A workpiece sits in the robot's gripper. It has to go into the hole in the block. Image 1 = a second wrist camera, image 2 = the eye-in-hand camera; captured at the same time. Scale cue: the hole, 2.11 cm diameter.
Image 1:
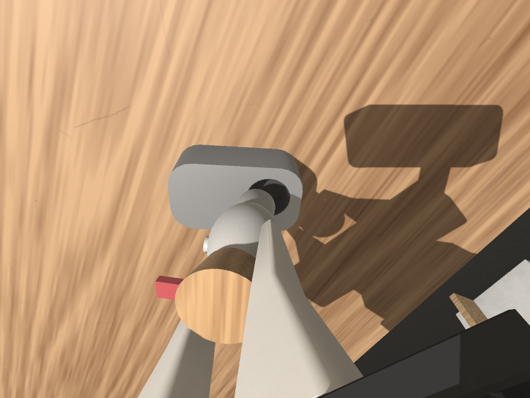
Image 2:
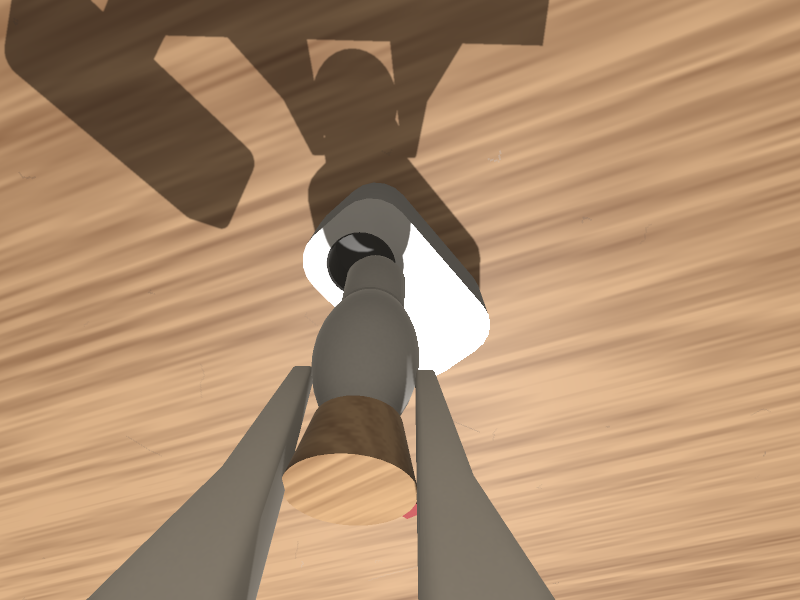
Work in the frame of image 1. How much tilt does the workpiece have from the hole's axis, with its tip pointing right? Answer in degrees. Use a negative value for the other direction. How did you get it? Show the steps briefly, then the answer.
Tip at (257, 203)
50 mm back along its center line: (237, 261)
If it were straight, that would be at (258, 279)
The difference has a component of 19.3 px left
At about 2.83 px/mm, that's 19.3 / 2.83 = 6.8 mm
Its tail end leans asin(6.8 / 50) = 8° that way, so its tip points right
=> +8
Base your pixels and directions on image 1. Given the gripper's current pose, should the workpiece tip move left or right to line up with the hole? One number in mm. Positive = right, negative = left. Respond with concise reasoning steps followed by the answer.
Tip at (257, 203), hole at (268, 198)
Gap along the axis ≈ 2.1 mm
Pushed straight in, it lands at (257, 201)
Its miss has a component of 10.7 px left
Scale that way ≈ 1.97 px/mm
Offset = 10.7 / 1.97 = 5.4 mm
=> +5.4
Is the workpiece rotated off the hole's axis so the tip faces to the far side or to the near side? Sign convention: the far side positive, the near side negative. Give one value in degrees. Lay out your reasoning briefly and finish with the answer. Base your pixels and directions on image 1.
Tip at (257, 203)
50 mm back along its center line: (237, 261)
If it were straight, that would be at (258, 279)
The difference has a component of 16.6 px to the near side
At about 2.05 px/mm, that's 16.6 / 2.05 = 8.1 mm
Its tail end leans asin(8.1 / 50) = 9° that way, so its tip points to the far side
=> +9
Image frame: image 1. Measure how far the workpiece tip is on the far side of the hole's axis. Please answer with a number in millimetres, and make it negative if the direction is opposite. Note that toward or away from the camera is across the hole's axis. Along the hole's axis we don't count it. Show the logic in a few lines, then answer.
Image 1: tip at (257, 203), hole at (268, 198)
Image 2: tip at (376, 275), hole at (361, 265)
Let g be the gap along the axis, d the offset away from image 1's camera, and s the offset to the right in image 1
s ≈ -5.4 mm
In image 1 it looks 2.4 mm out along the axis: 0.53 g + 0.85 d + 0.03 s = 2.4
In image 2 it looks 1.7 mm out along the axis: 0.38 g - 0.82 d - 0.43 s = 1.7
Solving: g = 2.1 mm, d = 1.7 mm
=> +1.7
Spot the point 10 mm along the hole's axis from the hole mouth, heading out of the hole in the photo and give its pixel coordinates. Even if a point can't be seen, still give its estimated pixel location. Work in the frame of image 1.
(268, 209)
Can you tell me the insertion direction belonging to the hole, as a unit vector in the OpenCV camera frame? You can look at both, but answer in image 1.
[-0.03, -0.53, 0.85]
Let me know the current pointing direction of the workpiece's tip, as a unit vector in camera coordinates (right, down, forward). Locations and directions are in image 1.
[0.12, -0.38, 0.92]
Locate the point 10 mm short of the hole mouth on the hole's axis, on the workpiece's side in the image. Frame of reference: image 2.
(358, 277)
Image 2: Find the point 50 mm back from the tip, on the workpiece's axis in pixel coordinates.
(361, 398)
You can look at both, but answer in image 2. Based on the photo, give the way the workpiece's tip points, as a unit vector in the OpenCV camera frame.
[0.03, -0.62, 0.79]
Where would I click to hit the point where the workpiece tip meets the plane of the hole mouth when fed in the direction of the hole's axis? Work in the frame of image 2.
(377, 273)
